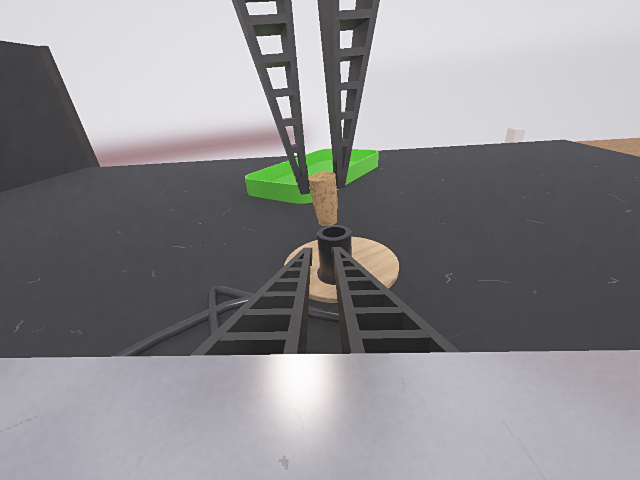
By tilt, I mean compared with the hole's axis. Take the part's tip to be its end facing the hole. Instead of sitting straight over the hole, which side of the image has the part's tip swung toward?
Right
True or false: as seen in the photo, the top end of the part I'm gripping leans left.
True
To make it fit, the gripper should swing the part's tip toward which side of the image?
Left
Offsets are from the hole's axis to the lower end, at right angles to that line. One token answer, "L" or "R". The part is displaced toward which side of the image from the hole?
L
